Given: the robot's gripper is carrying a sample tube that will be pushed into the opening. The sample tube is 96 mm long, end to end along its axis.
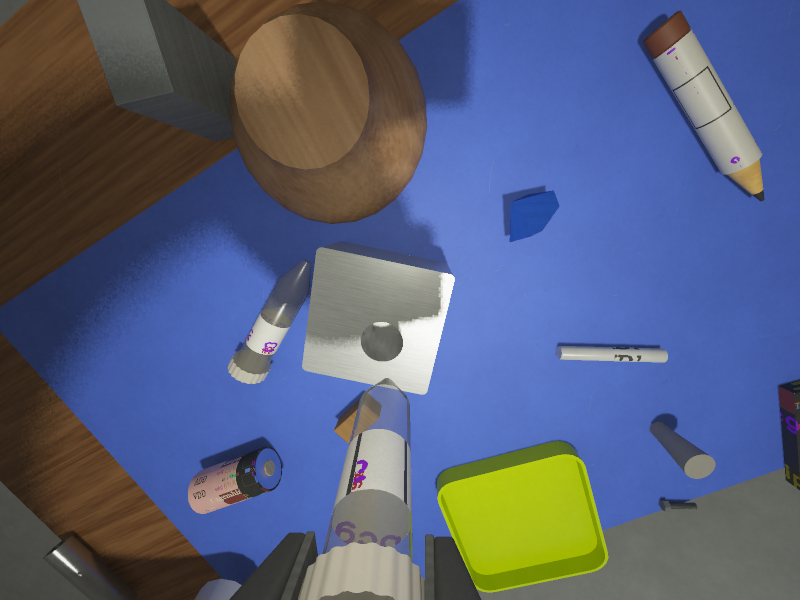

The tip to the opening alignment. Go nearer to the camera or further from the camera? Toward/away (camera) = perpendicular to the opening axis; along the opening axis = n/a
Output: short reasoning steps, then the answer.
Tip at (387, 382), opening at (381, 342)
Gap along the axis ≈ 37.7 mm
Pushed straight in, it lands at (394, 351)
Its miss has a component of 5.6 px further from the camera
Scale that way ≈ 1.55 px/mm
Offset = 5.6 / 1.55 = 3.6 mm
=> Nearer
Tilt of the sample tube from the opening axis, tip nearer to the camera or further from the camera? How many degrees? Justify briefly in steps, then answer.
If it were straight, the sample tube would be seen about 30° from end-on
It's seen about 31° from end-on
Its back end leans 31 - 30 = 1° further from the camera, so its tip points nearer to the camera
=> Nearer, 1°
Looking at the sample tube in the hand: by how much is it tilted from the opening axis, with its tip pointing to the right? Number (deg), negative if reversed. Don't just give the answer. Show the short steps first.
Tip at (387, 382)
50 mm back along its center line: (378, 461)
If it were straight, that would be at (370, 458)
The difference has a component of 8.5 px to the right
At about 3.0 px/mm, that's 8.5 / 3.0 = 2.8 mm
Its back end leans asin(2.8 / 50) = 3° that way, so its tip points to the left
=> -3
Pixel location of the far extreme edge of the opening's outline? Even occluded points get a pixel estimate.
(376, 360)
